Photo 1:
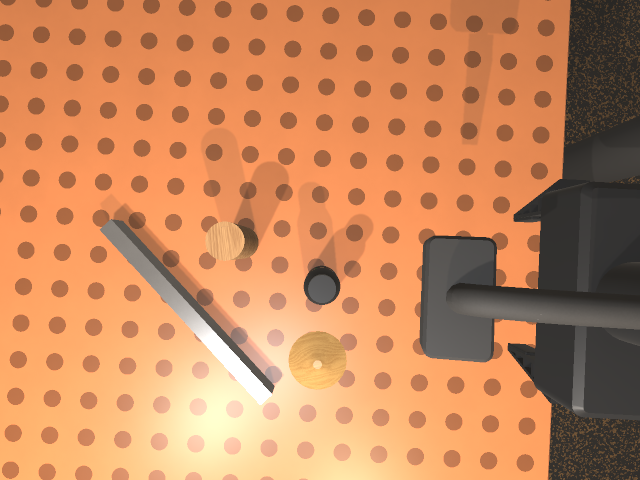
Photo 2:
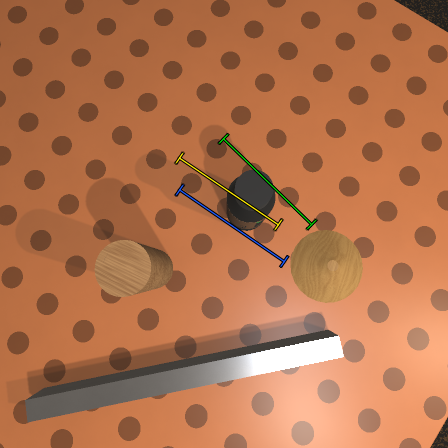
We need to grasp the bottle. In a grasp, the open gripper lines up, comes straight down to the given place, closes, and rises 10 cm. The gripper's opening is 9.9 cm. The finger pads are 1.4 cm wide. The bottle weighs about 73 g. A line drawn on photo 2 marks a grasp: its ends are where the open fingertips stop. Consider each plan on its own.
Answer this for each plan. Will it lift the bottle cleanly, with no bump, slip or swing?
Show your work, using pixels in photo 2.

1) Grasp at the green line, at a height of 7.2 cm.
Open fingertips: (223, 138) and (311, 224)
Way in: clear.
The fingers overlap it by 2.6 cm from their tips.
They meet a corner or a slope.
That's too steep for friction to hold.
Answer: No.

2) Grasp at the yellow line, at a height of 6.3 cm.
Open fingertips: (179, 158) and (278, 224)
Way in: clear.
The fingers overlap it by 3.4 cm from their tips.
Width at the pads: 4.2 cm
Once gripped, the pads press on it about 5° from head-on.
Weight: about 73 g
Center of mass: (249, 202), 0.6 cm horizontally from the middle of where it's gripped
The pads can hold that.
Answer: Yes.
